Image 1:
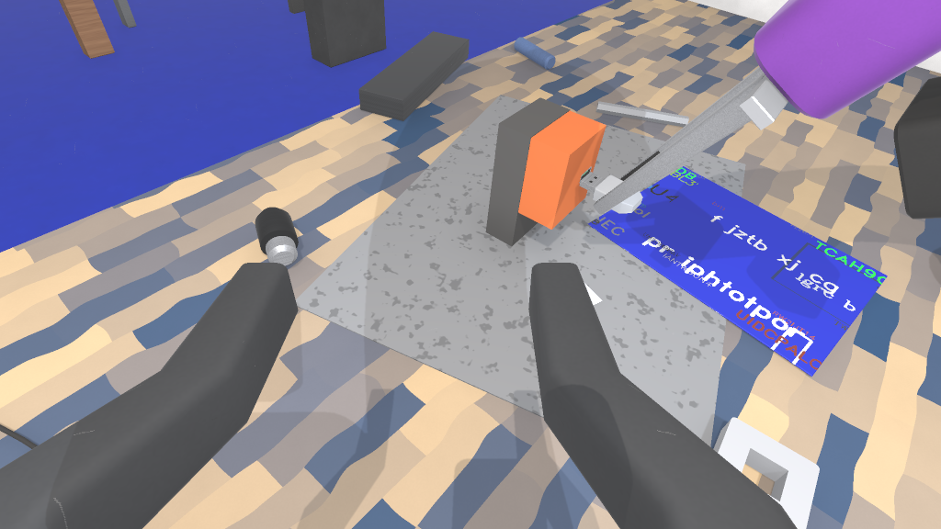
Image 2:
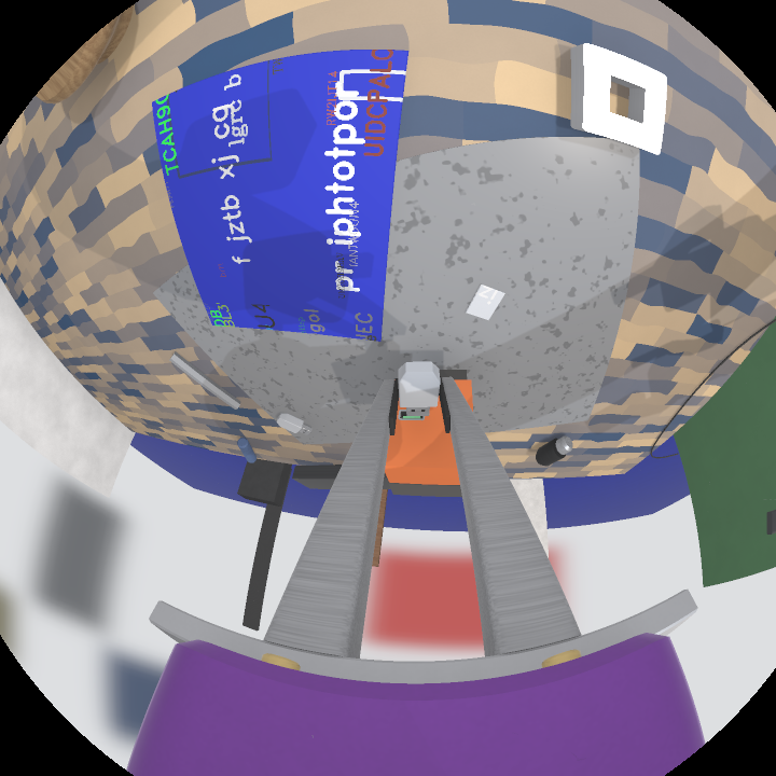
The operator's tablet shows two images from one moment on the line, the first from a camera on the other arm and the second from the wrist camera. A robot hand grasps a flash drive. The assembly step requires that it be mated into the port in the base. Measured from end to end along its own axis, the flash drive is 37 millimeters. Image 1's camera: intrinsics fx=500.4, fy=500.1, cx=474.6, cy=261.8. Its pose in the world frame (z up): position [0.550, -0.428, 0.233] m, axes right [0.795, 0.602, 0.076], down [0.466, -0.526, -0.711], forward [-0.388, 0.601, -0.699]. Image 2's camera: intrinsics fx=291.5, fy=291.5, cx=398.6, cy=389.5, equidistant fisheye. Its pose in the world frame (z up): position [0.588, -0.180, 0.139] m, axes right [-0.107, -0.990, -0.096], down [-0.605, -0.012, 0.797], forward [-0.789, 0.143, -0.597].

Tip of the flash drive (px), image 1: [584, 178]
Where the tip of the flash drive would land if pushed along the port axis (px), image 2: [417, 414]
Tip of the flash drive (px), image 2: [417, 412]
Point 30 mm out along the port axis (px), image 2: [406, 379]
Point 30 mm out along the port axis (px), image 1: [628, 194]
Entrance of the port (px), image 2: [411, 414]
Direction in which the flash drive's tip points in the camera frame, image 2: [0.03, 0.60, 0.80]
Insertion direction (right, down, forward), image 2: [0.11, 0.60, 0.79]

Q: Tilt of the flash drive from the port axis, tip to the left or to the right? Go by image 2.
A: Left

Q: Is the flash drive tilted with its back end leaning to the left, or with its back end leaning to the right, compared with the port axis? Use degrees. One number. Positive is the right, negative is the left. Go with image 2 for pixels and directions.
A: 4
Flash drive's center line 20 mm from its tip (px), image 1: [612, 192]
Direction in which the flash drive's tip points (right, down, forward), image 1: [-0.75, -0.50, 0.43]
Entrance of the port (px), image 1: [585, 174]
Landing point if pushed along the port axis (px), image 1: [582, 177]
